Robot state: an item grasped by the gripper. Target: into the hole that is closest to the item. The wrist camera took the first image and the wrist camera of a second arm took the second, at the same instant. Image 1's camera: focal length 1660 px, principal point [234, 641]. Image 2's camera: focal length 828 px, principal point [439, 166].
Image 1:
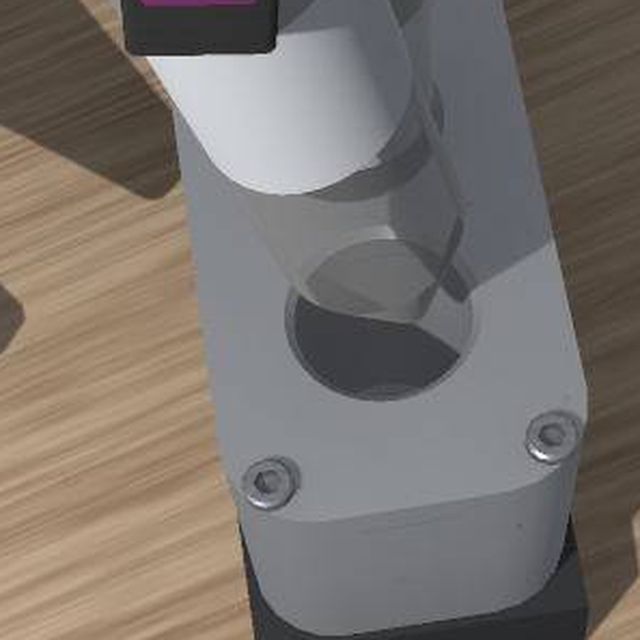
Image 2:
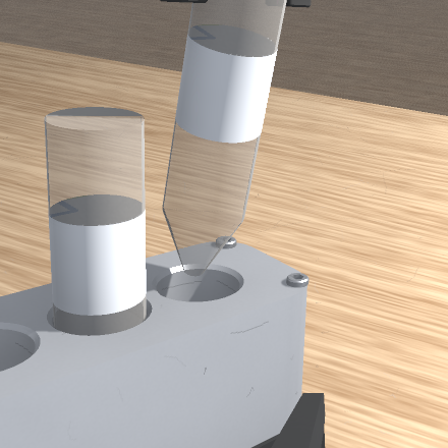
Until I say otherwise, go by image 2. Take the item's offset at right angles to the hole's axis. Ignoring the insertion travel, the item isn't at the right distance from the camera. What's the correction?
Bring it closer to the camera.
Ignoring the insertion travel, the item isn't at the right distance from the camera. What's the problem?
It's too far from the camera.
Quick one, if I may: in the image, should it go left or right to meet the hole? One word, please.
right
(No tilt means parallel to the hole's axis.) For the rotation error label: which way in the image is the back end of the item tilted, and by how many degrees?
Right, 7°
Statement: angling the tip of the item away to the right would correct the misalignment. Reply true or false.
true
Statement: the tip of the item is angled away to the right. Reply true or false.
false
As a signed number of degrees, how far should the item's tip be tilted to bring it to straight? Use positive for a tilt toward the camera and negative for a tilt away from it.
+10°
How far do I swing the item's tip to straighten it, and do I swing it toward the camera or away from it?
10°, toward the camera
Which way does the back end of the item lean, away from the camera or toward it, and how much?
Toward the camera, 10 degrees.
